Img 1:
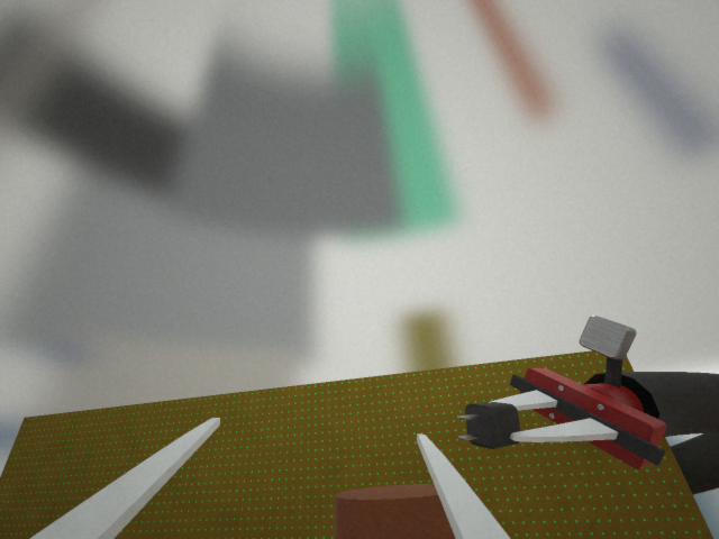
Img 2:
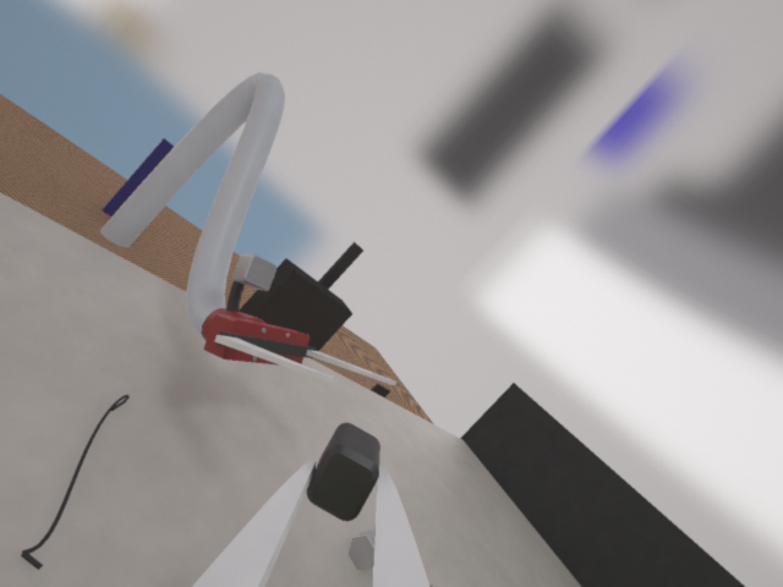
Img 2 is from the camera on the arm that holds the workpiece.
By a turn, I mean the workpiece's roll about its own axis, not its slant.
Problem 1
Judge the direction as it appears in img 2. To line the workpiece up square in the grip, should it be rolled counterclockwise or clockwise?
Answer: Counterclockwise
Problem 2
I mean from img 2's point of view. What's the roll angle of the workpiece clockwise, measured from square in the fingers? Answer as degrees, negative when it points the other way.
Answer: 25
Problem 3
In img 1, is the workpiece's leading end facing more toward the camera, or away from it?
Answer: Toward
